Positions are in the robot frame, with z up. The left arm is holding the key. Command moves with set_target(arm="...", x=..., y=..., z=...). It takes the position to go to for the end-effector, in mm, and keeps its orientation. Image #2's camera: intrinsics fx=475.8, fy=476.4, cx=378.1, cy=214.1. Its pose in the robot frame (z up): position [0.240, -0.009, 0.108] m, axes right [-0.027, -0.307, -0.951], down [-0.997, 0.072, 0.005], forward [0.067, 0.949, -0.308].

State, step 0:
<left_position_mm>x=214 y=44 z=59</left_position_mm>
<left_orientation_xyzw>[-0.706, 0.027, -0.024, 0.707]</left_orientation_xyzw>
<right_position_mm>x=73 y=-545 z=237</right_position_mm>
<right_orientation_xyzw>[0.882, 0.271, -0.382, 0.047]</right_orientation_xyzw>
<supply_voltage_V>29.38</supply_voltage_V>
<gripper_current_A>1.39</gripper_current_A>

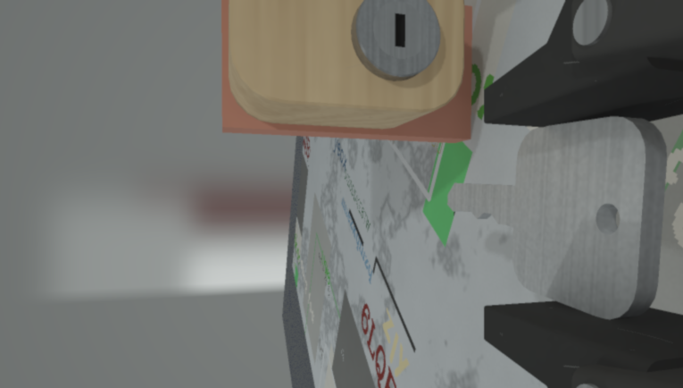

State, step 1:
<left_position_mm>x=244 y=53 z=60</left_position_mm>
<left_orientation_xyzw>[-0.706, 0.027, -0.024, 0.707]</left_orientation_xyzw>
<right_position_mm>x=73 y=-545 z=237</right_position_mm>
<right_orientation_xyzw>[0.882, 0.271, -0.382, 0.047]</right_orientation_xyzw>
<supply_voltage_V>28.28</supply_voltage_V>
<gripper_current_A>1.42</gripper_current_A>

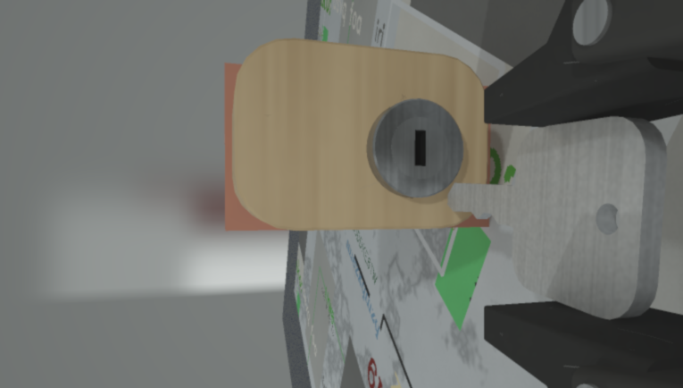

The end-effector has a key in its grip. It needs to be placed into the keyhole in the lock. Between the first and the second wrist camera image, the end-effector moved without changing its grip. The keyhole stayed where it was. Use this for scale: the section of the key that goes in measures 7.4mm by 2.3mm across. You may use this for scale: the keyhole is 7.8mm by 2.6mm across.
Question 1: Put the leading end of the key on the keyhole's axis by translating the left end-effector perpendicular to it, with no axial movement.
set_target(arm="left", x=255, y=52, z=68)
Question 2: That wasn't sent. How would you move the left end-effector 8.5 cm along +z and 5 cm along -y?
set_target(arm="left", x=244, y=3, z=145)
